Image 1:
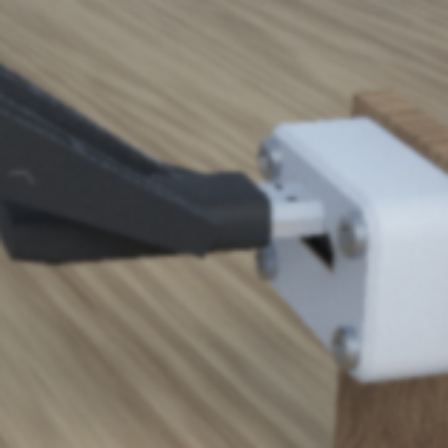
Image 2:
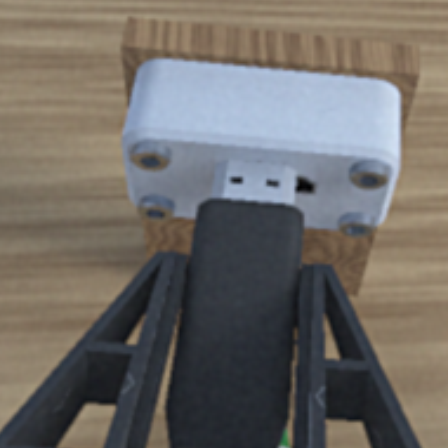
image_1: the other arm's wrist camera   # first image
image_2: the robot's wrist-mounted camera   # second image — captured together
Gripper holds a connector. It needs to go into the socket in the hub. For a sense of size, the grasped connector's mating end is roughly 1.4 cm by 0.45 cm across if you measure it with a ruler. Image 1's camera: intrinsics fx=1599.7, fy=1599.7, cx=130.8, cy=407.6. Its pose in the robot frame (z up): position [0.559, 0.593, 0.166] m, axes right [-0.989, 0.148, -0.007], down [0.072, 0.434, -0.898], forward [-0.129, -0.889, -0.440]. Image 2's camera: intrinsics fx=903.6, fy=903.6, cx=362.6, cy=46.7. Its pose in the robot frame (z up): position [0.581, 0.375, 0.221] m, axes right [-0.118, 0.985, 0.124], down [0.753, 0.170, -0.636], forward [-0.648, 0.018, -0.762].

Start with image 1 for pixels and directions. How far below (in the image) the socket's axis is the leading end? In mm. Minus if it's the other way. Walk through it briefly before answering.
Leading end at (310, 205), socket at (317, 239)
Gap along the axis ≈ 0.2 mm
Pushed straight in, it lands at (311, 204)
Its miss has a component of 35.1 px up in the image
Scale that way ≈ 6.47 px/mm
Offset = 35.1 / 6.47 = 5.4 mm
Final answer: -5.4

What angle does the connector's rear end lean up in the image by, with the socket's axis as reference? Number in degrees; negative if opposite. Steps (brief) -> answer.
Leading end at (310, 205)
30 mm back along its center line: (123, 218)
If it were straight, that would be at (123, 222)
The difference has a component of 3.7 px up in the image
At about 6.64 px/mm, that's 3.7 / 6.64 = 0.6 mm
Its rear end leans asin(0.6 / 30) = 1° that way, so its leading end points down in the image
Final answer: 1

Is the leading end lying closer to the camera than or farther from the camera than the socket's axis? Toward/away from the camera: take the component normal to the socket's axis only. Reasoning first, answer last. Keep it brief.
Image 1: leading end at (310, 205), socket at (317, 239)
Image 2: leading end at (256, 168), socket at (273, 182)
Let g be the gap along the axis, d the offset away from image 1's camera, and s the offset downward in image 1
s ≈ -5.4 mm
In image 1 it looks 0.6 mm out along the axis: 0.94 g + 0.33 d = 0.6
In image 2 it looks -3.2 mm across the axis (right is positive): -0.93 d + 0.36 s = -3.2
Solving: g = 0.2 mm, d = 1.4 mm
Final answer: farther

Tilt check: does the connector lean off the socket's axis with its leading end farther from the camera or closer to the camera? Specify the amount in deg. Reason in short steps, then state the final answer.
If it were straight, the connector would be seen about 71° from end-on
It's seen about 70° from end-on
Its rear end leans 71 - 70 = 1° closer to the camera, so its leading end points farther from the camera
Final answer: farther, 1°
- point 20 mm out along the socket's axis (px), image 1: (193, 251)
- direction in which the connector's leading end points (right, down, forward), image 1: [0.97, -0.10, 0.22]
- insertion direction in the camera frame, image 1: [0.97, -0.11, 0.21]
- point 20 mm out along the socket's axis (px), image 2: (262, 286)
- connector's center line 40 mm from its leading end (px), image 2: (229, 398)
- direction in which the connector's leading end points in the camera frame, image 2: [0.02, -0.75, 0.66]
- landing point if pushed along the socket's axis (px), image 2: (256, 167)
